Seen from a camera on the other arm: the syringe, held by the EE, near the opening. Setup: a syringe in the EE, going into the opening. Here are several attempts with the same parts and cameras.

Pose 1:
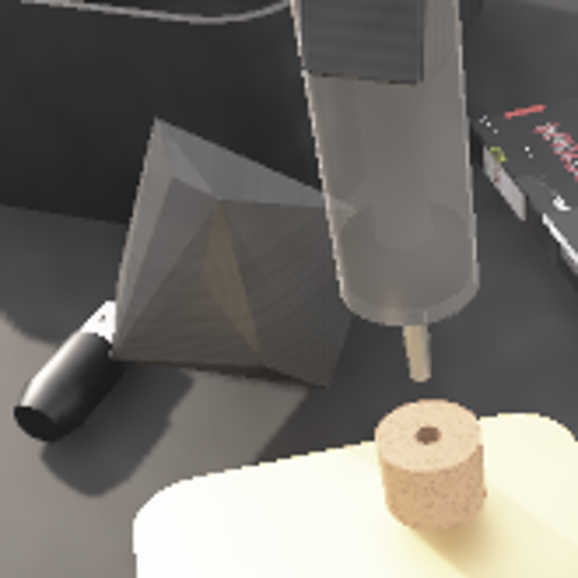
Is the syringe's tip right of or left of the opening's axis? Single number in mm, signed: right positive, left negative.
0
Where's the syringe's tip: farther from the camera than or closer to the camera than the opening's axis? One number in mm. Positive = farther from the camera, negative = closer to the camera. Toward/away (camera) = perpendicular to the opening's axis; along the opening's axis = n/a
0
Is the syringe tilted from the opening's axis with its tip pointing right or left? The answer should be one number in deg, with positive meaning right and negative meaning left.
0
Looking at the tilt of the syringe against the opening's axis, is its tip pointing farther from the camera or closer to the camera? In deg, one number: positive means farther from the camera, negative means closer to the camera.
0

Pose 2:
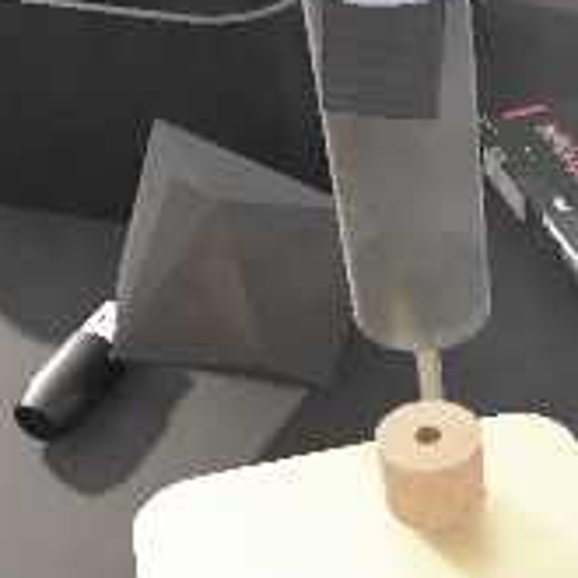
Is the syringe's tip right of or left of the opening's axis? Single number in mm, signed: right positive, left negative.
1
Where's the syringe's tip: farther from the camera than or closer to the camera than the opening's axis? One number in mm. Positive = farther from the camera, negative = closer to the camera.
0
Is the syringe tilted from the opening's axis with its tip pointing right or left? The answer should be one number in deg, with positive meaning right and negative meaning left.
0
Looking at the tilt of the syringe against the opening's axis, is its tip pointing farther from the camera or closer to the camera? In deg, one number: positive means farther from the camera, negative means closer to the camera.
0

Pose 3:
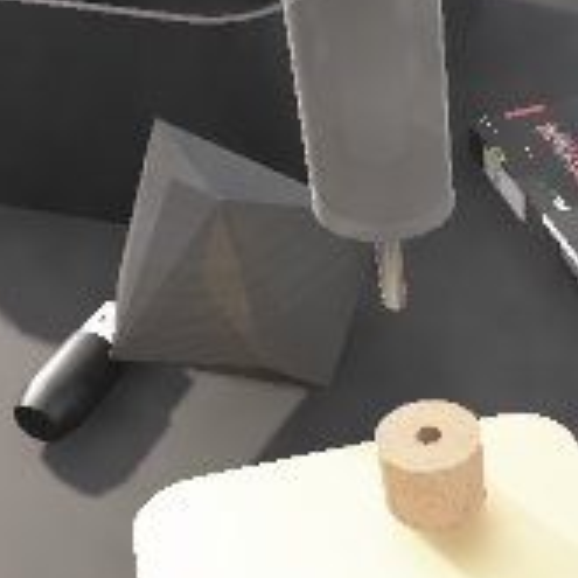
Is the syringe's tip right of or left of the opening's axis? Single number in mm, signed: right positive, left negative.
-3
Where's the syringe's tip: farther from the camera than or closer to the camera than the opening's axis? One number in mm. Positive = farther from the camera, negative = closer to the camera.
7
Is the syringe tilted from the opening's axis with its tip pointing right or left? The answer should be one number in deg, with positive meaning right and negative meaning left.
-1
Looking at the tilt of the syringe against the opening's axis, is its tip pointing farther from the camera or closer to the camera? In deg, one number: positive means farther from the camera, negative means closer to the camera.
-2
